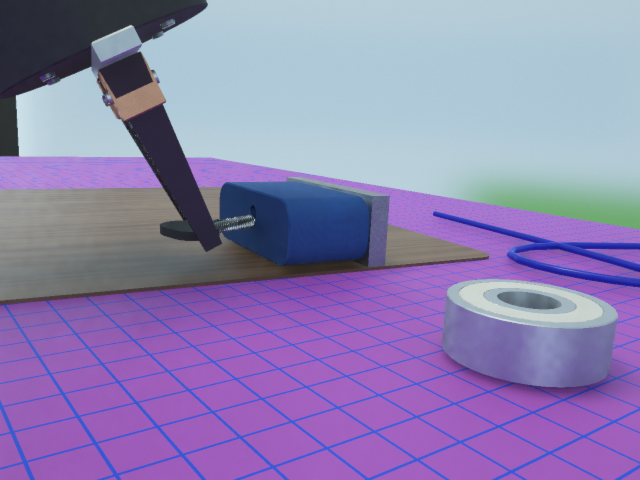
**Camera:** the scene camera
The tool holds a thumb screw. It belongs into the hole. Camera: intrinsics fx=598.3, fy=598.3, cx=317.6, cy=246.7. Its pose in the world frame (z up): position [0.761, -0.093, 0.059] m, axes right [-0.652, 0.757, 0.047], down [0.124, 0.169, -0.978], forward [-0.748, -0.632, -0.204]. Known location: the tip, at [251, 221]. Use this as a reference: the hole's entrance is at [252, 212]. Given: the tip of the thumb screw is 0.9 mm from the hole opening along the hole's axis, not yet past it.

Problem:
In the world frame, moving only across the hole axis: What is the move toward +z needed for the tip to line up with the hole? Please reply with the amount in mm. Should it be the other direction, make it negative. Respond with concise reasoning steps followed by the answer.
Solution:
Move toward the bottom of the picture ≈ -3.7 mm, along [0.06, 0.16, -0.98]
Move away from the viewer ≈ -0.2 mm, along [-0.33, -0.93, -0.17]
z: -3.7 × -0.98 + -0.2 × -0.17 = 3.7 mm
Final answer: 3.7
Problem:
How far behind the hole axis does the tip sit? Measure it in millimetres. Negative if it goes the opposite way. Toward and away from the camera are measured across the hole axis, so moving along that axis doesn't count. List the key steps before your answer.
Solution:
Tip at [251, 221], hole at [252, 212]
Gap along the axis ≈ 0.9 mm
Pushed straight in, it lands at [253, 221]
Its miss has a component of 0.2 px away from the viewer
Scale that way ≈ 0.93 px/mm
Offset = 0.2 / 0.93 = 0.2 mm
Final answer: 0.2
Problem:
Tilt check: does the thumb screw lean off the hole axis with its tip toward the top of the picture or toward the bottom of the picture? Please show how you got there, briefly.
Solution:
Tip at [251, 221]
30 mm back along its center line: [193, 229]
If it were straight, that would be at [183, 224]
The difference has a component of 5.7 px toward the bottom of the picture
At about 2.47 px/mm, that's 5.7 / 2.47 = 2.3 mm
Its tail end leans asin(2.3 / 30) = 4° that way, so its tip points toward the top of the picture
Final answer: up
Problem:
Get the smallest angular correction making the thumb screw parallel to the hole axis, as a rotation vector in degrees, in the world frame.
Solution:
[-1, -2, -17]
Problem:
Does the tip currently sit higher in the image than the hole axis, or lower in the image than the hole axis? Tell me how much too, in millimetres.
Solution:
3.7 mm lower
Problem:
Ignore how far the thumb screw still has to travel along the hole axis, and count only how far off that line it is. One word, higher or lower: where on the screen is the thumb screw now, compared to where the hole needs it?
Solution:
lower
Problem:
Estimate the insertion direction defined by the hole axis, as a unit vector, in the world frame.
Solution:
[-0.94, 0.33, 0.00]
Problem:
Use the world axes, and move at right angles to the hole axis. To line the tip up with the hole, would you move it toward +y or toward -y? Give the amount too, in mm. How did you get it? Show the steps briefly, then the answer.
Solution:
Move toward the bottom of the picture ≈ -3.7 mm, along [0.06, 0.16, -0.98]
Move away from the viewer ≈ -0.2 mm, along [-0.33, -0.93, -0.17]
y: -3.7 × 0.16 + -0.2 × -0.93 = -0.4 mm
Final answer: 0.4 mm -y
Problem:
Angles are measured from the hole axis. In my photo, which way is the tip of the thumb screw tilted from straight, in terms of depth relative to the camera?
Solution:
Away from the camera
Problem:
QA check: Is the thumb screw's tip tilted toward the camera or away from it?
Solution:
The tip is tilted 16° away from the camera.
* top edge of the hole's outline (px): [252, 205]
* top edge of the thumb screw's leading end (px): [250, 214]
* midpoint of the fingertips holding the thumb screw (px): [206, 239]
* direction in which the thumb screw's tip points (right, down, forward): [0.69, -0.14, 0.71]
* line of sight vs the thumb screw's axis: 50 degrees
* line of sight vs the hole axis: 66 degrees
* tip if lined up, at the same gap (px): [250, 212]
